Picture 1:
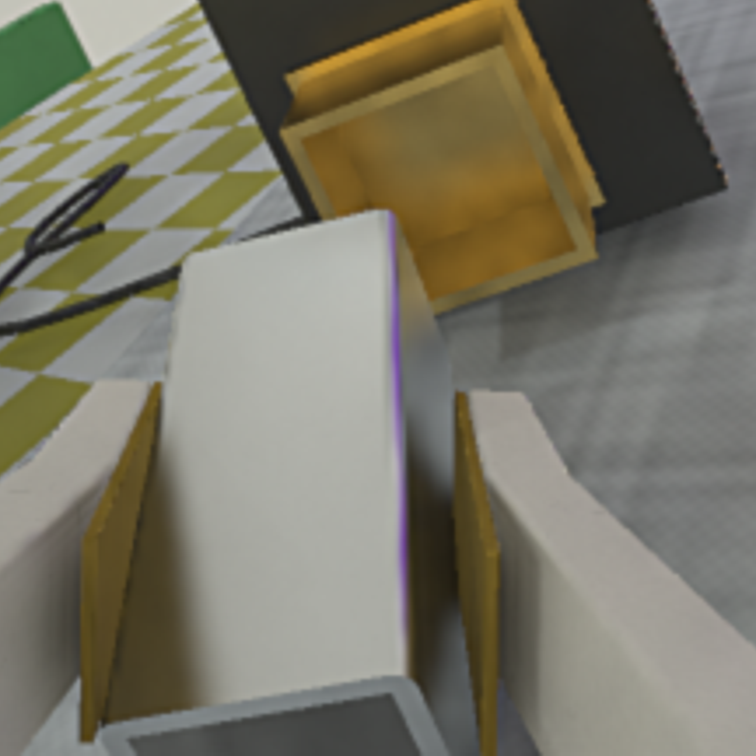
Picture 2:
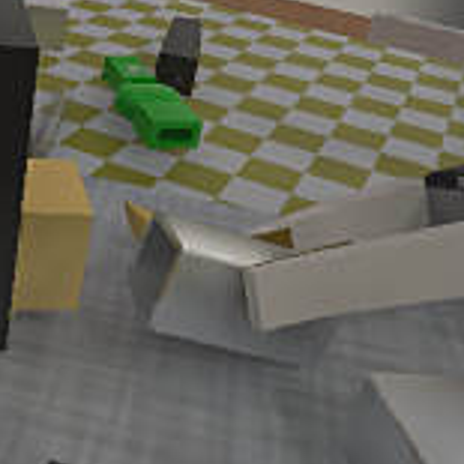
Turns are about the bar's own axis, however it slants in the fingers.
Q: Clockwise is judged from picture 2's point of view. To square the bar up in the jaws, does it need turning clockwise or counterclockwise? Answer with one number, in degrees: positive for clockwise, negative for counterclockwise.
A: -18
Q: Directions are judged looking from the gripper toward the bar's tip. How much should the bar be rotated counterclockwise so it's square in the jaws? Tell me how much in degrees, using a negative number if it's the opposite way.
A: -18
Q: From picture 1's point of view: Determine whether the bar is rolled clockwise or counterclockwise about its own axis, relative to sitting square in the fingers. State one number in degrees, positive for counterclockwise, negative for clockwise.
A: 18
